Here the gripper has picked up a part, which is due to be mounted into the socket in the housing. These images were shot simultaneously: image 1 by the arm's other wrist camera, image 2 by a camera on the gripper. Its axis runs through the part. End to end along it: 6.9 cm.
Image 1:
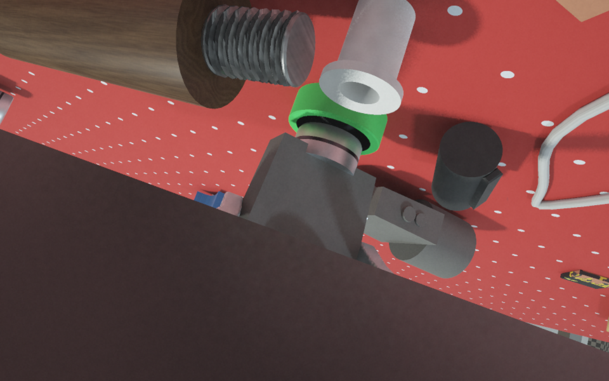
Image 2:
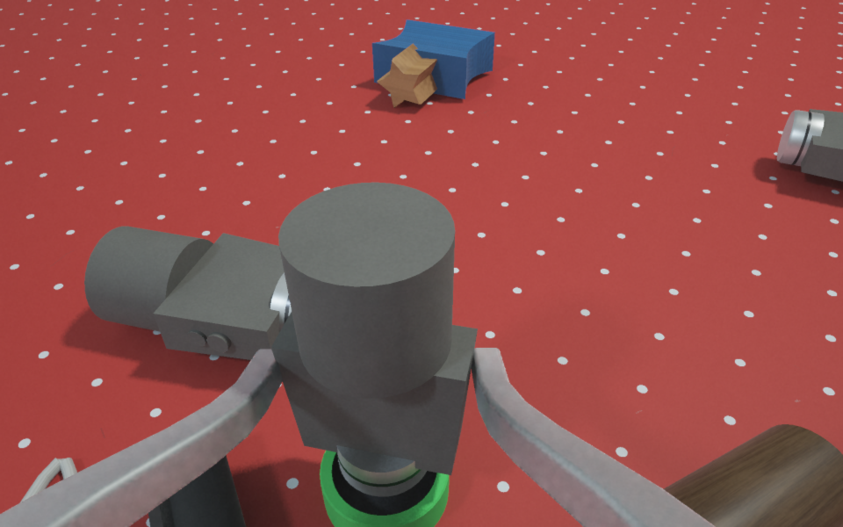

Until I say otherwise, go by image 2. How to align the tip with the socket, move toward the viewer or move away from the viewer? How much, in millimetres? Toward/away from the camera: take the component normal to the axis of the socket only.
2.3 mm toward
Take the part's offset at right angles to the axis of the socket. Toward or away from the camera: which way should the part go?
Toward the camera
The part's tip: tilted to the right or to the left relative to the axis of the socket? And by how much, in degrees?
0°
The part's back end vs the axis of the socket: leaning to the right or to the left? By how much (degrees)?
0°
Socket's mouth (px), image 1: (332, 134)
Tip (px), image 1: (330, 137)
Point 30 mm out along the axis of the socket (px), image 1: (304, 219)
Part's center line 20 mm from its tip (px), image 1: (312, 192)
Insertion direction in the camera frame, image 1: [0.32, -0.92, 0.23]
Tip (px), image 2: (385, 456)
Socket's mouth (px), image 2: (384, 465)
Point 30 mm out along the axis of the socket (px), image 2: (378, 385)
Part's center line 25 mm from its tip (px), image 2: (379, 390)
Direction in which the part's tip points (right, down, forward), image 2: [0.01, 0.78, 0.63]
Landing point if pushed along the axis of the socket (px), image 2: (385, 457)
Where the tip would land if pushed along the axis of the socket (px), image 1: (330, 136)
